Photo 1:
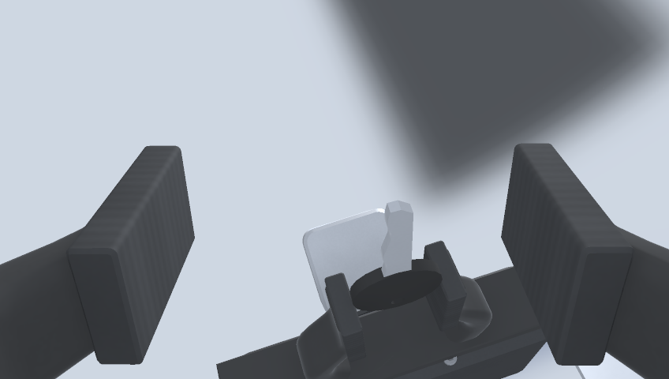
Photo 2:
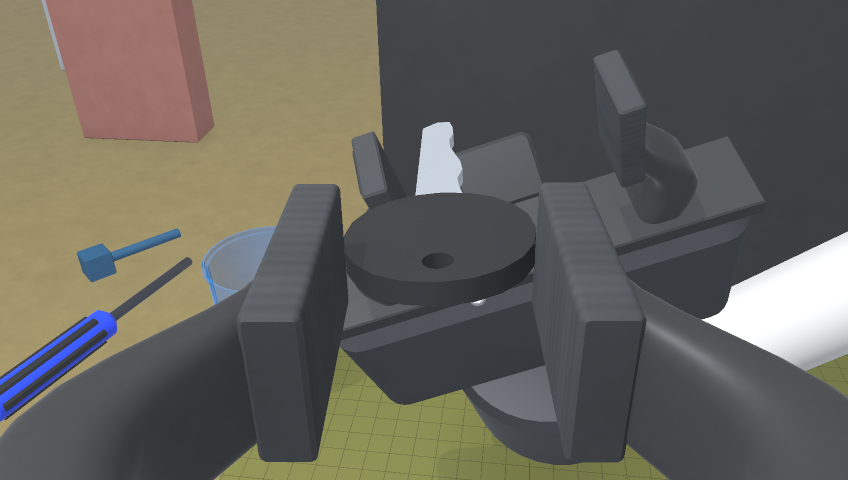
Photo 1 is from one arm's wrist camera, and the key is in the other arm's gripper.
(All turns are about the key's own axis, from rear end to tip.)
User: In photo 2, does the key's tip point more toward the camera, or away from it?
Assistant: away
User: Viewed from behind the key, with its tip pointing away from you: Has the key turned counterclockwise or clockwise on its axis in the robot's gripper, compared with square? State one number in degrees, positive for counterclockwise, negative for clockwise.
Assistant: +3
